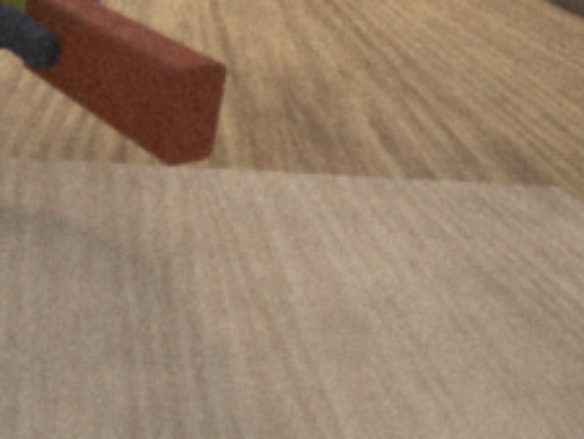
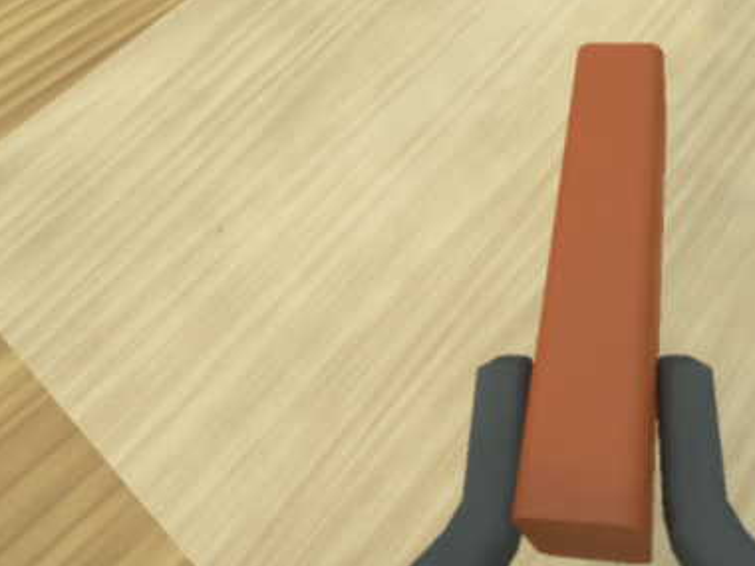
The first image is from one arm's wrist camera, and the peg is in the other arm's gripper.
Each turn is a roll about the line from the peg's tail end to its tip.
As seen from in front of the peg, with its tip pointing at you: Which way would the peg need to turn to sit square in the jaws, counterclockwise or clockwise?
counterclockwise

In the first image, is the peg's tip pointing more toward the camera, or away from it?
toward
